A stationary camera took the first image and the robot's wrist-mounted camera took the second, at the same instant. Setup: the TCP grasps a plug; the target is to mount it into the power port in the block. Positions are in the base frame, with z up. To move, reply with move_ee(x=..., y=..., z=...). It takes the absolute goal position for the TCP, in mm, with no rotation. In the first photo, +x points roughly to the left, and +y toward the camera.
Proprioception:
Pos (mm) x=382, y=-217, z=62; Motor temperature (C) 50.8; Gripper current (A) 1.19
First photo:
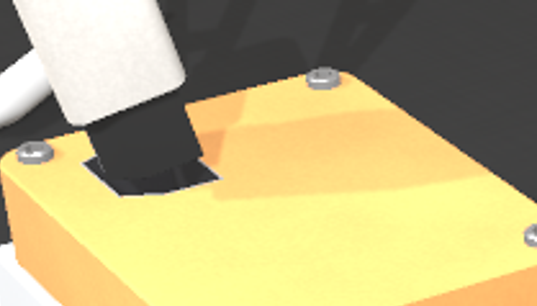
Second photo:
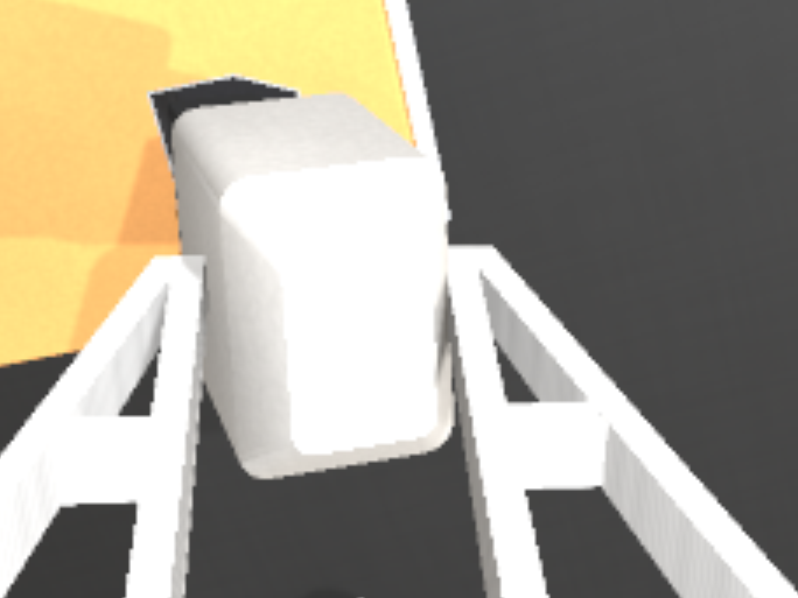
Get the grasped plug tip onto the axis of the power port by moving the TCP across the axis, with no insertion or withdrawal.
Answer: move_ee(x=382, y=-217, z=62)

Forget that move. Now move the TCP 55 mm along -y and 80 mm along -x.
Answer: move_ee(x=302, y=-272, z=62)
